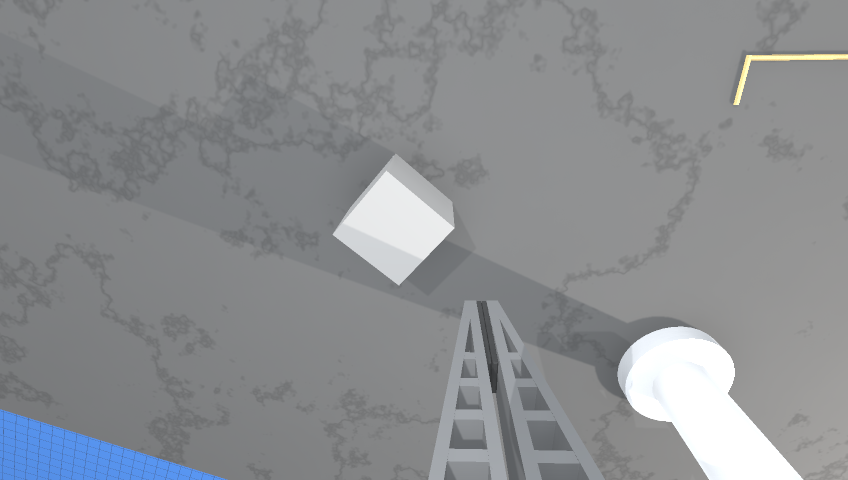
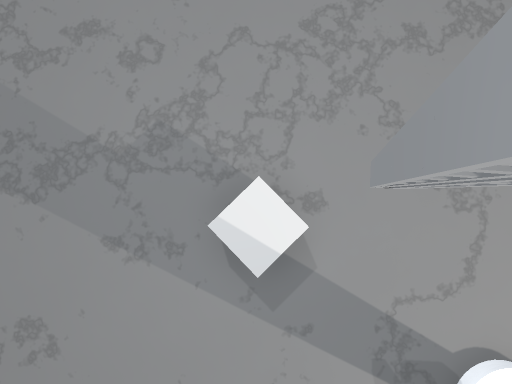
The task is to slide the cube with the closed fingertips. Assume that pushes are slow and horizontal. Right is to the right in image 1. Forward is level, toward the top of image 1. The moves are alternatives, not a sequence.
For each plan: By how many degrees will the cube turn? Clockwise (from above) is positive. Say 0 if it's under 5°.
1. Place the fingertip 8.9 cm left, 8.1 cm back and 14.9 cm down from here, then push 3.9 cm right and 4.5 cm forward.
0
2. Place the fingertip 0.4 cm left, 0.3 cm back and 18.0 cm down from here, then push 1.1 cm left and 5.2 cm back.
45
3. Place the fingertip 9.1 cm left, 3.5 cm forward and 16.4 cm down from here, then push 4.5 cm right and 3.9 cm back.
20
